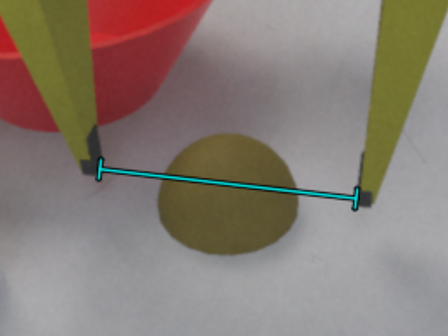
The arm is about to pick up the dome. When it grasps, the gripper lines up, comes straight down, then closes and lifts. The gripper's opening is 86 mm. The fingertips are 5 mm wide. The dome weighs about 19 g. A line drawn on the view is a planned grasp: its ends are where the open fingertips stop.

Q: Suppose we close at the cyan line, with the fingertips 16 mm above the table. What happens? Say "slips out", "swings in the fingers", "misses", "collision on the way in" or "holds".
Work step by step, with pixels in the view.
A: Open fingertips: (99, 169) and (356, 198)
Way in: clear.
The fingers overlap it by 9 mm from their tips.
They meet a corner or a slope.
That's too steep for friction to hold.
Answer: slips out
